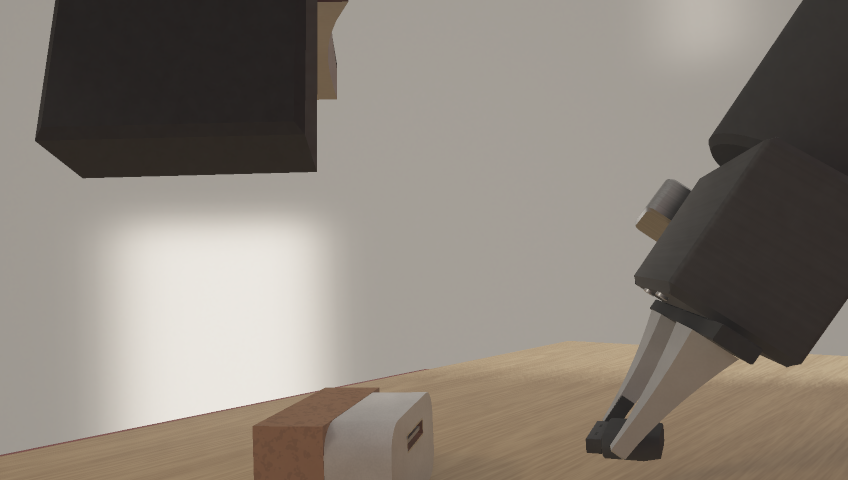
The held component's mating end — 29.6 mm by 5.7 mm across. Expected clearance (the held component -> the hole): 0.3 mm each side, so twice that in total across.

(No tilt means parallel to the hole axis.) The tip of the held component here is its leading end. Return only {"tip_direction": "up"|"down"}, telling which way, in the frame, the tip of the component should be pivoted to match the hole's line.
{"tip_direction": "down"}
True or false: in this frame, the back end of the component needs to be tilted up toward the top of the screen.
True
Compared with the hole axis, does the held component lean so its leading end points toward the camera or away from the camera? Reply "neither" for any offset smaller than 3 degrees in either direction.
Away
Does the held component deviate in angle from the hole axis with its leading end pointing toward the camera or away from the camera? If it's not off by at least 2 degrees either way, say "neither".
Away
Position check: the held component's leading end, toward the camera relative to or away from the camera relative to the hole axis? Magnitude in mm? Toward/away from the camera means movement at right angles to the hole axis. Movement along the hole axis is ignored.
Away, 0.1 mm
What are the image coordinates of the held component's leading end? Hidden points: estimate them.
(591, 435)
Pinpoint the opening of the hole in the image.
(415, 434)
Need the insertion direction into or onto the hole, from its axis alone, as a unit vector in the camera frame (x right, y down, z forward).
[-0.98, 0.05, 0.20]
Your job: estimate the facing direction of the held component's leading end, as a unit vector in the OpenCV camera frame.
[-0.91, 0.06, 0.40]
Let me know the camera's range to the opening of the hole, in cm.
29.5 cm
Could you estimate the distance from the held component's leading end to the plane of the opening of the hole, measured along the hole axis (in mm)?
76.4 mm
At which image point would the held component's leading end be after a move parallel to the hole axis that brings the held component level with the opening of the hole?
(415, 434)
